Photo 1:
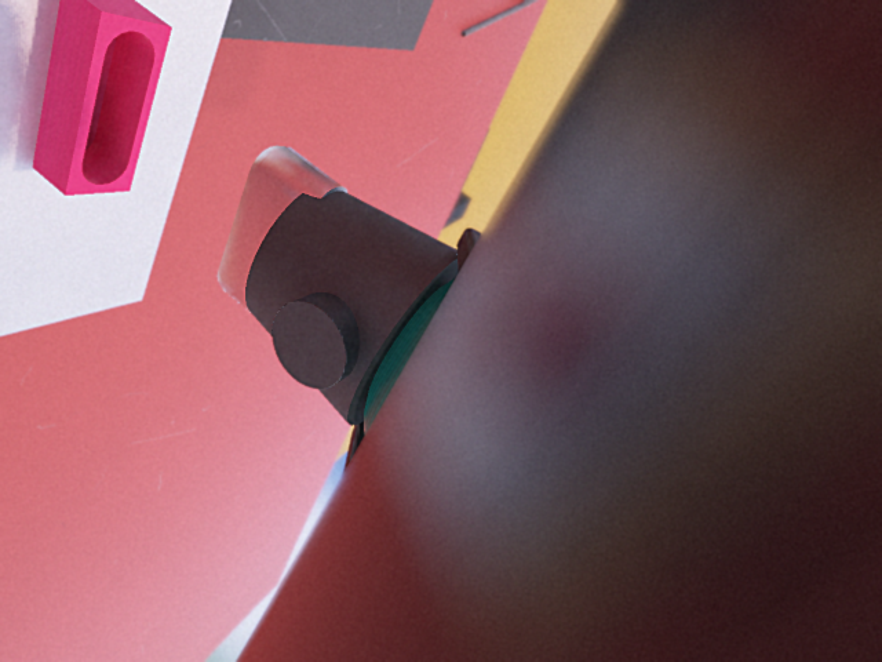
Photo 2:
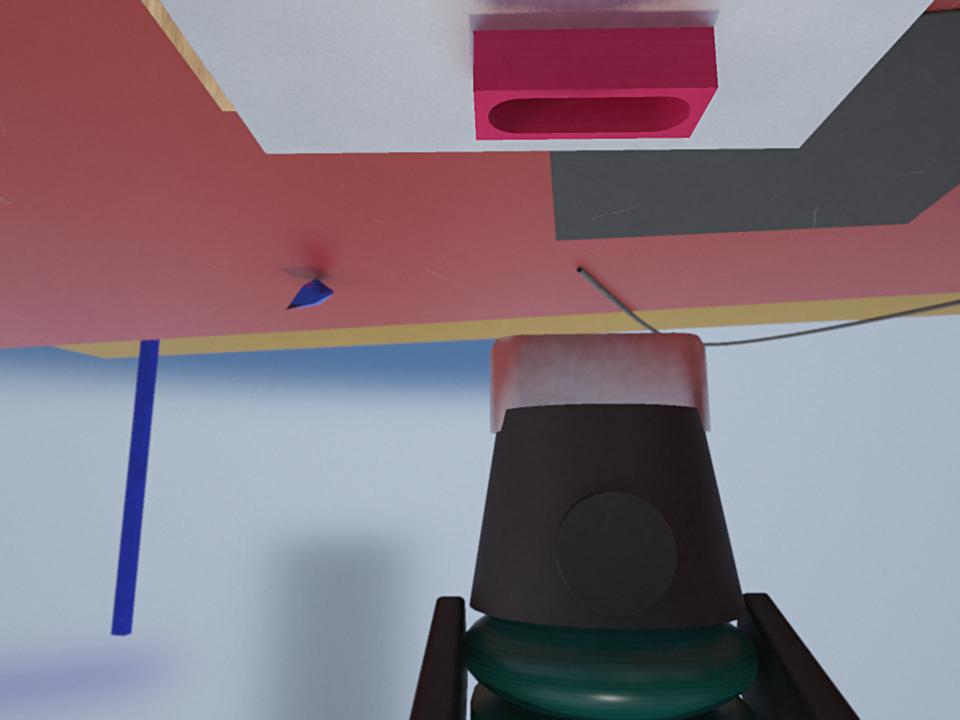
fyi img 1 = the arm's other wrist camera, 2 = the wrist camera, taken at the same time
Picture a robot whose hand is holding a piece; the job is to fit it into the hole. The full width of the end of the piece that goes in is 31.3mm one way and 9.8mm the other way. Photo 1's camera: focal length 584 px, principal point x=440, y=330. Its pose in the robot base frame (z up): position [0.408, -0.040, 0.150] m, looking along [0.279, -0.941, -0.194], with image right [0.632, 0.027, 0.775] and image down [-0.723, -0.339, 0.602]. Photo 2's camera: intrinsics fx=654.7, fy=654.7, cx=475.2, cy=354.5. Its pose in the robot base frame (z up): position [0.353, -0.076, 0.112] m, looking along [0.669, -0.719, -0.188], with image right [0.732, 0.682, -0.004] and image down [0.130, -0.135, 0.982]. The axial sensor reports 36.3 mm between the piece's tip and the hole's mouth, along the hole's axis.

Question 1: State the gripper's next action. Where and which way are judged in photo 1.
Twist the piece 3 deg clockwise, as seen from its tail end. Then push it straight in.
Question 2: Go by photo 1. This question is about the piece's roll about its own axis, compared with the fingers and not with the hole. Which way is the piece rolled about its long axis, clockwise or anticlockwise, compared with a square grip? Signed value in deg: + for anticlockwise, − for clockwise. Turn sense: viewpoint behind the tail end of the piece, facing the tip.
3
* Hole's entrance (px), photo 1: x=117, y=113
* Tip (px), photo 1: x=252, y=219
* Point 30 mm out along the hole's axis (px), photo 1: x=227, y=200
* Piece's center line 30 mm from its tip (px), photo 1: x=377, y=318
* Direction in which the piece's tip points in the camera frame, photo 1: [-0.77, -0.60, 0.19]
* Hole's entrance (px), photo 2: x=588, y=116
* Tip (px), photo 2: x=595, y=340
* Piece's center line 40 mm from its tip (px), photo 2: x=604, y=626
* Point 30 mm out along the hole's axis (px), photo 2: x=594, y=298
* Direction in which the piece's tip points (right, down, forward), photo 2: [0.00, -0.98, 0.19]
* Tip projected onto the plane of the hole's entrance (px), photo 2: x=588, y=116
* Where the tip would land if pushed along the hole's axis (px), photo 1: x=117, y=113
